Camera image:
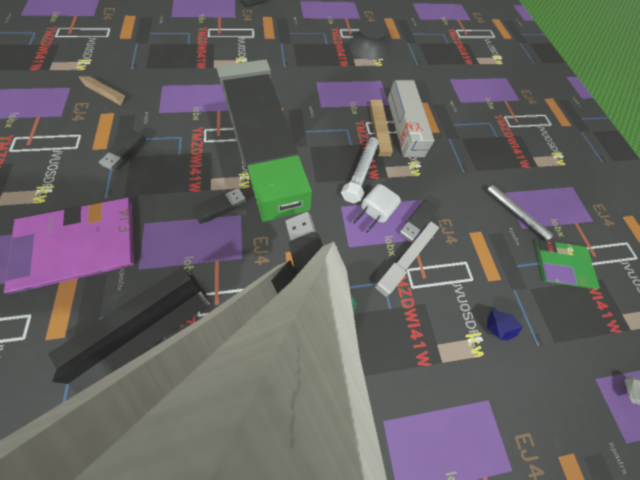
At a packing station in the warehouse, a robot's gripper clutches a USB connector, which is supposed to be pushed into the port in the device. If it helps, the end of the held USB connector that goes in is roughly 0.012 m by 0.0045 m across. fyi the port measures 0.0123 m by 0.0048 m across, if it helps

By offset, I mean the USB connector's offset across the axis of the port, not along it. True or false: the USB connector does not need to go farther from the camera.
False
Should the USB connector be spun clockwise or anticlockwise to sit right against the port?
clockwise
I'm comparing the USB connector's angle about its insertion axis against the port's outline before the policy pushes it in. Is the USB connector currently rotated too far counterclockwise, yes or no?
Yes.
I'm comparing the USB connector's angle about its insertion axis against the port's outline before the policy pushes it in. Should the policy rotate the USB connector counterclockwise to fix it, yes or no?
No.
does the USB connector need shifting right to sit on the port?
no
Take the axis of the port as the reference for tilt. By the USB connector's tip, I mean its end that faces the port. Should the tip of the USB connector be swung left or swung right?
It should be swung left.
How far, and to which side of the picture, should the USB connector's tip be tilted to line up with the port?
2° to the left
